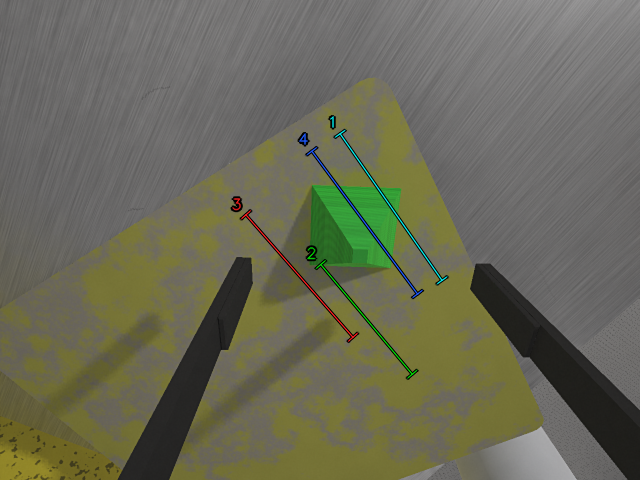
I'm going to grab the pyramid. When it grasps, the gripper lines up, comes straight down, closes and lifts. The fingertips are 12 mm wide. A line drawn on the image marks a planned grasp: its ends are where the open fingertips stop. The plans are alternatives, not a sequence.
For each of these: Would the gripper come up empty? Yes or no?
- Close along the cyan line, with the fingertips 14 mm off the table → Yes
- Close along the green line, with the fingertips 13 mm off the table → Yes
